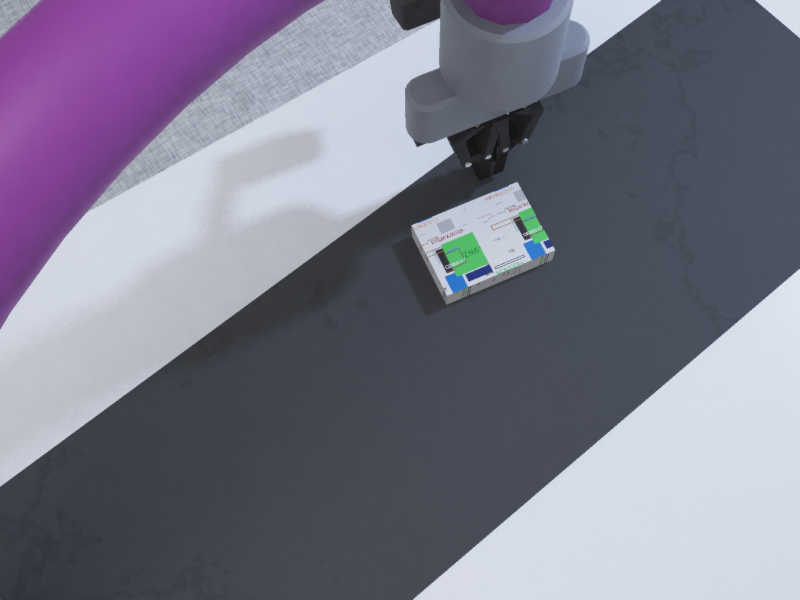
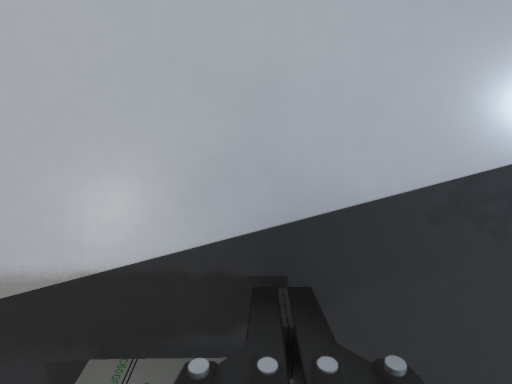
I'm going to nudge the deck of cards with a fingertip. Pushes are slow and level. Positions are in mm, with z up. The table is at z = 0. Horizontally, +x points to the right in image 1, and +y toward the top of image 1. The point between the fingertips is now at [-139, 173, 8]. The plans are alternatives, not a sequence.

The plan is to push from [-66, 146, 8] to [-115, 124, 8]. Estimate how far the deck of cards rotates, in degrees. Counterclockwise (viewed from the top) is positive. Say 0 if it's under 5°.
0

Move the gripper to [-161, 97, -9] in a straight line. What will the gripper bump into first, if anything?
The deck of cards

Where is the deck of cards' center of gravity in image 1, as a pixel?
[482, 242]

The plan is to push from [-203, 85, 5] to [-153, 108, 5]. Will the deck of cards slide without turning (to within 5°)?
Yes

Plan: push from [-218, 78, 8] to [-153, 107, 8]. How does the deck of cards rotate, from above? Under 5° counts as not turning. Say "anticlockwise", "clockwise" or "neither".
neither

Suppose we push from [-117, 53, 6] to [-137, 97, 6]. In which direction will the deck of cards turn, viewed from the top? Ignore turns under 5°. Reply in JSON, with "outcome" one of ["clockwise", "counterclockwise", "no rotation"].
{"outcome": "no rotation"}

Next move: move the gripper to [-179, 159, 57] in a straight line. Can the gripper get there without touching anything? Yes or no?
Yes

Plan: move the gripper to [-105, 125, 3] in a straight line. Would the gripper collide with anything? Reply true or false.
true

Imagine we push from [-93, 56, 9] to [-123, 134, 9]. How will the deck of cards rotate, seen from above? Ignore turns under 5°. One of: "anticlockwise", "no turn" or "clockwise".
anticlockwise

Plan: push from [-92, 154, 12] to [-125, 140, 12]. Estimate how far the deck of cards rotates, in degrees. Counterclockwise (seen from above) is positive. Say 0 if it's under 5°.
7

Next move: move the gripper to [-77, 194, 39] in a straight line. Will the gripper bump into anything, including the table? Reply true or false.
false

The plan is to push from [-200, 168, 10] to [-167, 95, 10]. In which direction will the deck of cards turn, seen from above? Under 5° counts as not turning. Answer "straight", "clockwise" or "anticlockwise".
anticlockwise

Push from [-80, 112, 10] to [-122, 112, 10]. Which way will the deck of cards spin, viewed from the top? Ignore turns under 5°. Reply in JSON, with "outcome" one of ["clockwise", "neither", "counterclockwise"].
{"outcome": "neither"}

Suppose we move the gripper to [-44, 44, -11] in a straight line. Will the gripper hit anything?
Yes.

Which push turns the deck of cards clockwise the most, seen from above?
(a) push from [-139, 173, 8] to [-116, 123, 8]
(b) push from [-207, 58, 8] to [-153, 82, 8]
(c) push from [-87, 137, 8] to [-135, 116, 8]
(a)

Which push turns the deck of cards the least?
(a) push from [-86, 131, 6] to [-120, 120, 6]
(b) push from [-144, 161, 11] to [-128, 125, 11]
(a)
